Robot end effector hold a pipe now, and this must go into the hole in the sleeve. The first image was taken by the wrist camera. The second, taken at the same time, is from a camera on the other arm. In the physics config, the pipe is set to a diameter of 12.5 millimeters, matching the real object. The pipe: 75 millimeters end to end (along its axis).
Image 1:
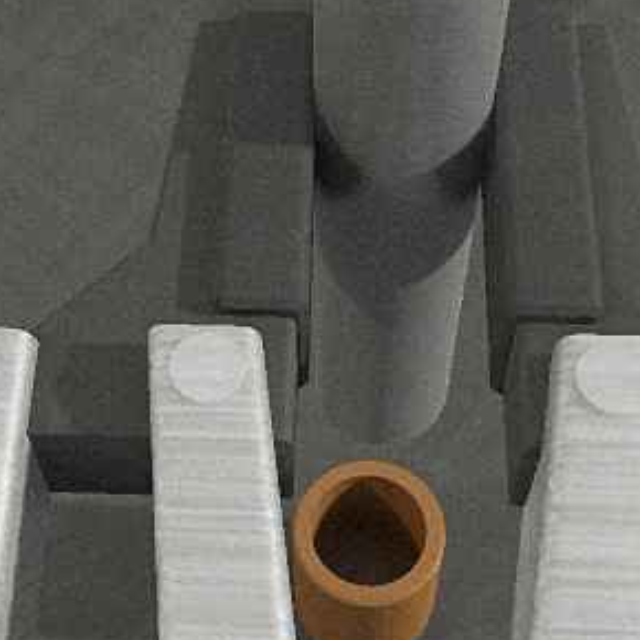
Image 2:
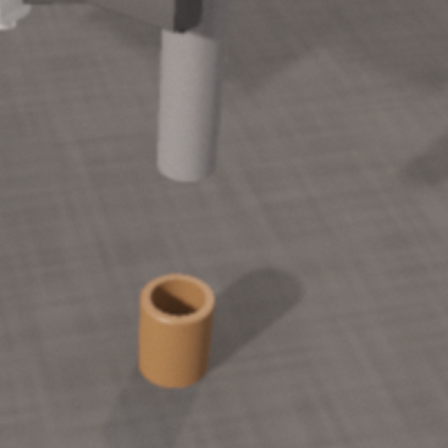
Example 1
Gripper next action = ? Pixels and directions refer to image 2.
It's lined up and straight, so guide it straight in.
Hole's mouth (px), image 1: [368, 529]
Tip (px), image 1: [381, 384]
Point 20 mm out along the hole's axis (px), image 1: [373, 460]
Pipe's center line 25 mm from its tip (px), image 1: [391, 246]
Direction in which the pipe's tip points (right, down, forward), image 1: [0.03, 0.56, 0.83]
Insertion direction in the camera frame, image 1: [0.03, 0.56, 0.83]
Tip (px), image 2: [186, 164]
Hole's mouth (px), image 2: [178, 297]
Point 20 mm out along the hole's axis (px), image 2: [182, 229]
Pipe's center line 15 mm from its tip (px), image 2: [190, 99]
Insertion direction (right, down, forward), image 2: [-0.02, 0.64, 0.77]
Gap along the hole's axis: 37.2 mm
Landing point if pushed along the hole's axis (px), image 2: [178, 298]
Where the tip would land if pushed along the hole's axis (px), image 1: [370, 526]
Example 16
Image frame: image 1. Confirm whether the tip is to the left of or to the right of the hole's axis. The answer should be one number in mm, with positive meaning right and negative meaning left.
0.2
